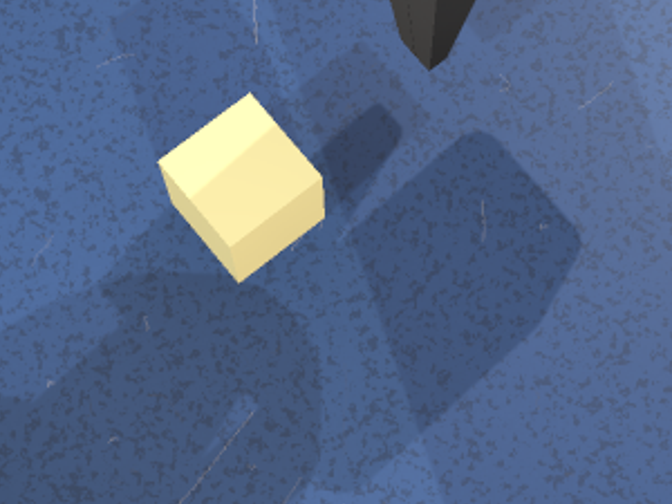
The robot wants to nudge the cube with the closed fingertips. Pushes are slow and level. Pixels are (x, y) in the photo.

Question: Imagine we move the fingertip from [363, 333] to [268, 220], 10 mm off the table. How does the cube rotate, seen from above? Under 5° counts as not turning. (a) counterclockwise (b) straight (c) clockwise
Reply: b
